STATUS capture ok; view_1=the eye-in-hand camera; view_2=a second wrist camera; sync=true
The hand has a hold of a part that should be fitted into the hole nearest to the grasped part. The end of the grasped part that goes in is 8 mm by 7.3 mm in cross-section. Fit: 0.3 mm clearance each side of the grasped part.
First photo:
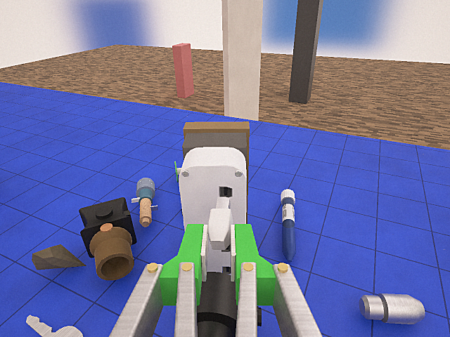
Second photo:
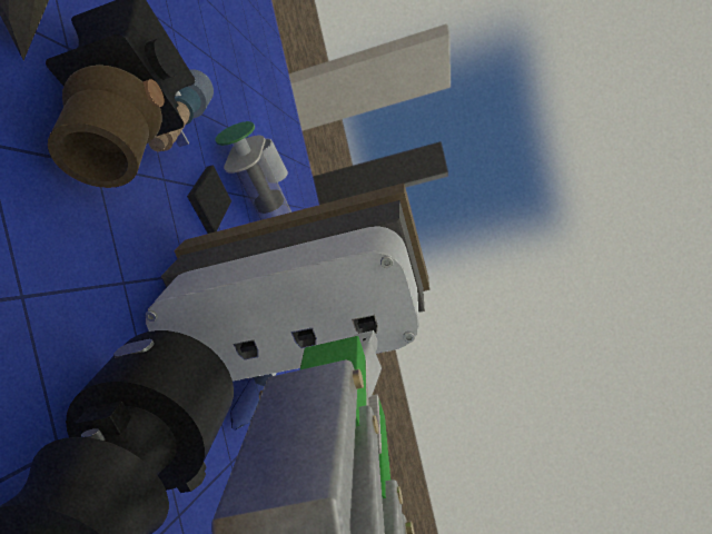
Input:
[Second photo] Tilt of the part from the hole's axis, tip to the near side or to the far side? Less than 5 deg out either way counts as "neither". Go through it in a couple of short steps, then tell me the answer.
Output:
If it were straight, the part would be seen about 35° from end-on
It's seen about 35° from end-on
Its rear end leans 35 - 35 = 0°
Final answer: neither

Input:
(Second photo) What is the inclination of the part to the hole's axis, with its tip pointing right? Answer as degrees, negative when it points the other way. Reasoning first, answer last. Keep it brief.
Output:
Tip at (367, 340)
10 mm back along its center line: (360, 355)
If it were straight, that would be at (365, 356)
The difference has a component of 5.0 px left
At about 2.82 px/mm, that's 5.0 / 2.82 = 1.8 mm
Its rear end leans asin(1.8 / 10) = 10° that way, so its tip points right
Final answer: 10

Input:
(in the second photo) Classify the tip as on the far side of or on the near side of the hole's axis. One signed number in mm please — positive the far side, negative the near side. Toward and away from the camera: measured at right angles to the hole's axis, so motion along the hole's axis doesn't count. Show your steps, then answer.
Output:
The second photo: tip at (367, 340), hole at (366, 325)
The first photo: tip at (224, 200), hole at (225, 192)
Let g be the gap along the axis, d the offset away from the second photo's camera, and s the offset to the right in the second photo
s ≈ 1.1 mm
In the second photo it looks 5.3 mm out along the axis: 0.54 g + 0.84 d = 5.3
In the first photo it looks -0.5 mm across the axis (right is positive): 0.95 d + 0.31 s = -0.5
Solving: g = 11.2 mm, d = -0.9 mm
Final answer: -0.9

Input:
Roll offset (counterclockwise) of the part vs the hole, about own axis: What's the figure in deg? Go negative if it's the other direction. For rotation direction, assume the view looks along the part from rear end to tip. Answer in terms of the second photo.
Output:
6
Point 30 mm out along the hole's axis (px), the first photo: (223, 223)
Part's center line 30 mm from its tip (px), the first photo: (218, 240)
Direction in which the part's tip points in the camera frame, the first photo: [0.10, -0.65, 0.75]
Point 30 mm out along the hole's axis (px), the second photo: (360, 374)
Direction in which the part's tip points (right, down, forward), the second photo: [0.26, -0.40, 0.88]
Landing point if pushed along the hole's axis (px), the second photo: (369, 324)
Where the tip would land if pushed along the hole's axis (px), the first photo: (225, 190)

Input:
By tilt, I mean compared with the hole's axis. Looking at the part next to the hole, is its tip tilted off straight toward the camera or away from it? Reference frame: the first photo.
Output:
Its tip is tilted off toward the camera.

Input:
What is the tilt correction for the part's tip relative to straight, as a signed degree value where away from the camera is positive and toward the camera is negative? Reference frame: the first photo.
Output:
+10°

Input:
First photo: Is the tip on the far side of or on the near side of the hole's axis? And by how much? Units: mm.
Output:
Near side, 1.3 mm

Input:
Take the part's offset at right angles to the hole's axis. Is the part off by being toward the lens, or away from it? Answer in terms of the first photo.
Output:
Toward the lens, 1.3 mm.
